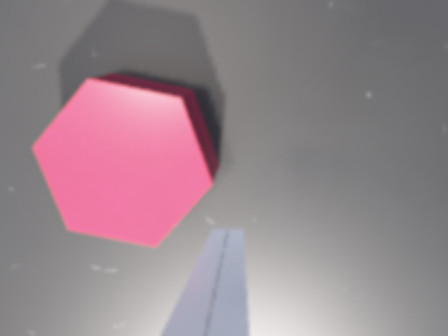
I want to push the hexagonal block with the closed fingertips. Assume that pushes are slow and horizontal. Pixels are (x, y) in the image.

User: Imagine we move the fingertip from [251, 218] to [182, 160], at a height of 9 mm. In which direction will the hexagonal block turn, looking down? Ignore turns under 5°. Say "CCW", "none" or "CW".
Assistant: CCW
